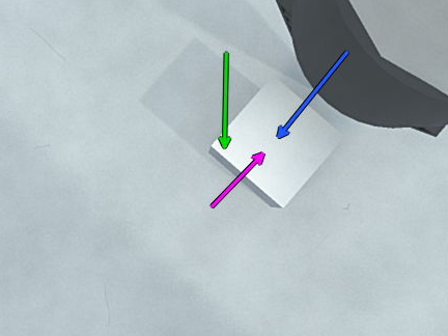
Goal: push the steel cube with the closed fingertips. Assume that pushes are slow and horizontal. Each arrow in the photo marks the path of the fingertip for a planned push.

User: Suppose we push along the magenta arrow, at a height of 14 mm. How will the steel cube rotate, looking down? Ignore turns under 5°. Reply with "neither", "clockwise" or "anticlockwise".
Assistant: neither
